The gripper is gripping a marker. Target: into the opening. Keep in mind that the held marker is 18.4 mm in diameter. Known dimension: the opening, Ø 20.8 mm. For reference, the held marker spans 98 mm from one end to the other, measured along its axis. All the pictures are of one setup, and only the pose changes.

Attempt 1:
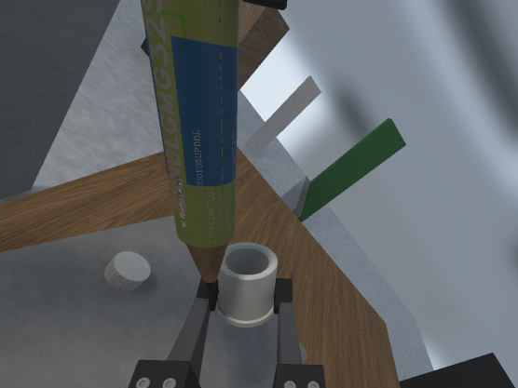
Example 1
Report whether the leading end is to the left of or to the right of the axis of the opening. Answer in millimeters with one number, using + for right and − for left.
-16.2
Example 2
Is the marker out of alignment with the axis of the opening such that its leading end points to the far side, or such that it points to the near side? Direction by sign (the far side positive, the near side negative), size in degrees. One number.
1
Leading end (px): [210, 290]
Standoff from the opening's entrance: 1.2 mm

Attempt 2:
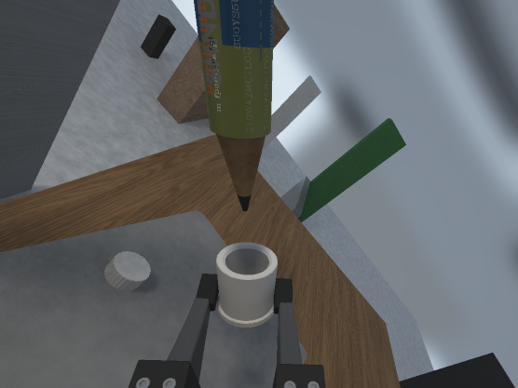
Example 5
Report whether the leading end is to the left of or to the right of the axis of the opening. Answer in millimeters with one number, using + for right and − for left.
-1.3
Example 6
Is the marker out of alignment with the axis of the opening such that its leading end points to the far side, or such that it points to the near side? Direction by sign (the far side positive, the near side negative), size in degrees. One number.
3
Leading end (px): [245, 210]
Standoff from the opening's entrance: 29.6 mm

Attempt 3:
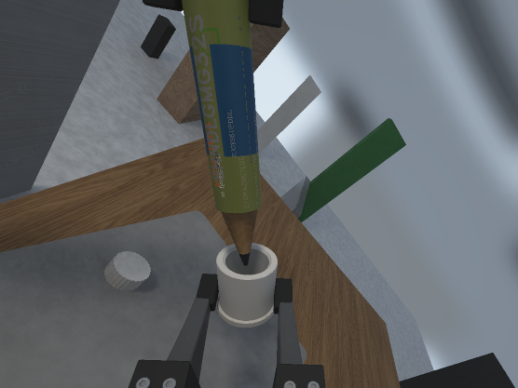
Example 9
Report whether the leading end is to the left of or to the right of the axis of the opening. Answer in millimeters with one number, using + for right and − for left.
-0.8
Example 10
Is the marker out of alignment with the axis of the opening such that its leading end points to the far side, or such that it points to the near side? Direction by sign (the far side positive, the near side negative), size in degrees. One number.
-9
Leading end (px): [245, 264]
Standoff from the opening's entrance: 0.3 mm

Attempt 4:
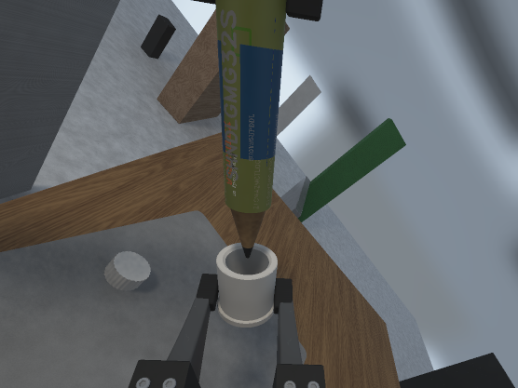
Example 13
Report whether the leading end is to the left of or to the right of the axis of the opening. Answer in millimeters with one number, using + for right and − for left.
0.0
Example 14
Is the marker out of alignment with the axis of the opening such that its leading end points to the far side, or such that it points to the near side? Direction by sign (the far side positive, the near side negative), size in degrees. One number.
0
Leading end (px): [247, 256]
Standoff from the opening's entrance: 1.2 mm

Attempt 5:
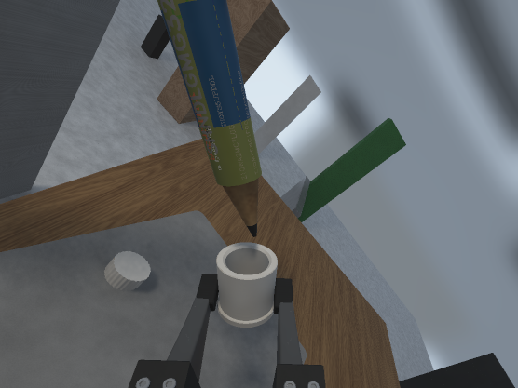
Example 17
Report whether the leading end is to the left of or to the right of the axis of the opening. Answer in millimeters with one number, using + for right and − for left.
3.1
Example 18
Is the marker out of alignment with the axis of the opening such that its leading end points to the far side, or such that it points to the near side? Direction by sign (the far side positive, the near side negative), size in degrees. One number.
-2
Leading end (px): [254, 236]
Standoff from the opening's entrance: 9.8 mm

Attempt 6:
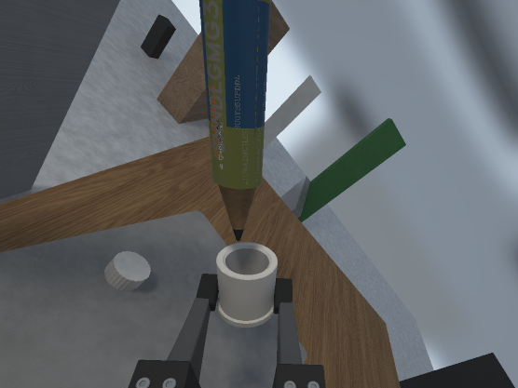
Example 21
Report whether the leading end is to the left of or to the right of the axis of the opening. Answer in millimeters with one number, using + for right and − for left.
-4.2
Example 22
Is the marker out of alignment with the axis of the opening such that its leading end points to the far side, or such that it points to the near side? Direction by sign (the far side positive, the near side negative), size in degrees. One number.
0
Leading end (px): [238, 240]
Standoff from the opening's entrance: 9.9 mm

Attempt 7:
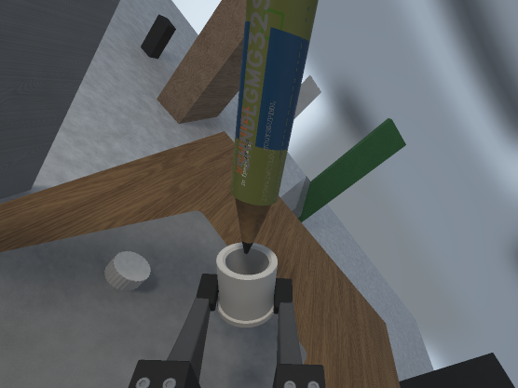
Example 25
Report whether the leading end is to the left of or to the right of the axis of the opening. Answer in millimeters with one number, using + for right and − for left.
-0.7
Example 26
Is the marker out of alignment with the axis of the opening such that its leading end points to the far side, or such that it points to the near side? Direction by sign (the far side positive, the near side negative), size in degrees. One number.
-2
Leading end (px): [246, 252]
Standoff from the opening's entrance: 5.3 mm

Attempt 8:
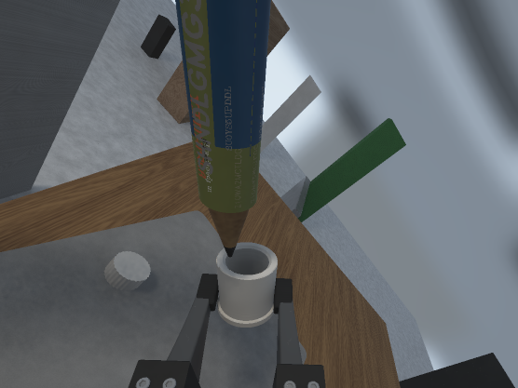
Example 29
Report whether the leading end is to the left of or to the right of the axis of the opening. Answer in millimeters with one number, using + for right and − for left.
-7.5
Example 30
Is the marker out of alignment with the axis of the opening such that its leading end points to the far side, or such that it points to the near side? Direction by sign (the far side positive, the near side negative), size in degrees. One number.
8
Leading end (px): [230, 255]
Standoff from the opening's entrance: 11.6 mm
